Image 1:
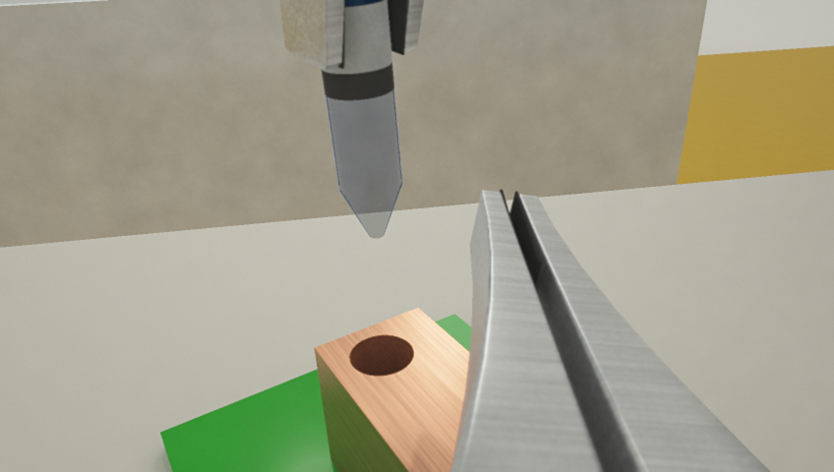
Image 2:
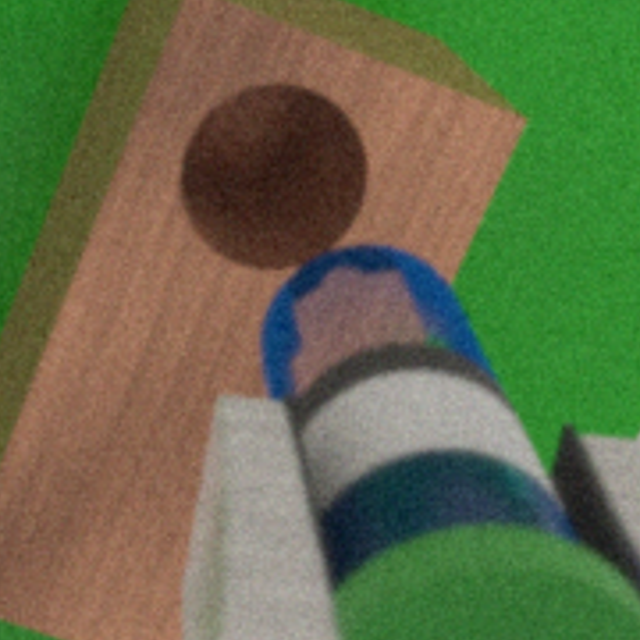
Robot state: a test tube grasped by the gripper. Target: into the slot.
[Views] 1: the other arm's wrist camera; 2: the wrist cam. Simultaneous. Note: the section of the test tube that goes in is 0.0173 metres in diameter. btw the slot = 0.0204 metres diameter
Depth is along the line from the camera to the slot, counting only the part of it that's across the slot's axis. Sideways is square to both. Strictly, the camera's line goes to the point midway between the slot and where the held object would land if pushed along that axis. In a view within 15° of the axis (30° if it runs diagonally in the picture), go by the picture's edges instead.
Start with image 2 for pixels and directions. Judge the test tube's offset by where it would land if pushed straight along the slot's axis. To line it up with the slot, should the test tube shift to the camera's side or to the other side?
the camera's side
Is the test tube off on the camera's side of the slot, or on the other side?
the other side
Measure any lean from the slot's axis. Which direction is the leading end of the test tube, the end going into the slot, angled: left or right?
right
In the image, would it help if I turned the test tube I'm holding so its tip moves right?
No
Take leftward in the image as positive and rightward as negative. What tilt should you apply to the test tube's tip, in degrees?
2.8°
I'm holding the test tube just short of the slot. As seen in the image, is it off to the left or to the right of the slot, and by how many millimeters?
To the right, 1 mm
